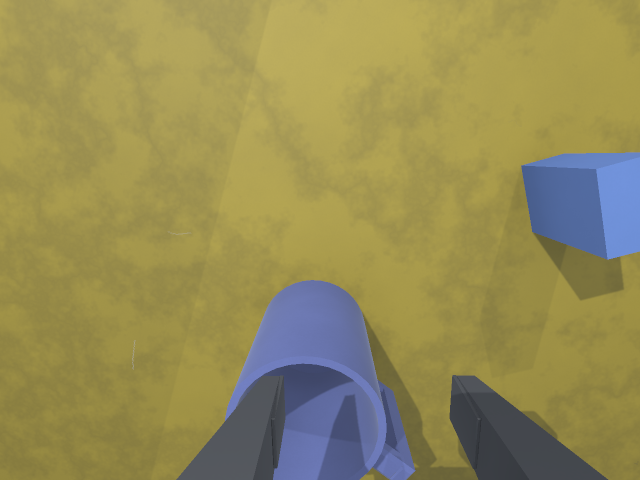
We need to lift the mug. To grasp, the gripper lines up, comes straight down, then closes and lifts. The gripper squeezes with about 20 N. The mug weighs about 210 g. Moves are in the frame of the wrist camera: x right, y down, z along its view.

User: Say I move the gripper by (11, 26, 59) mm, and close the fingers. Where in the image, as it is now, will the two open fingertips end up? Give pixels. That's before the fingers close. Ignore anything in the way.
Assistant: (316, 398) and (431, 398)

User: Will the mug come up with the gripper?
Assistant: Yes
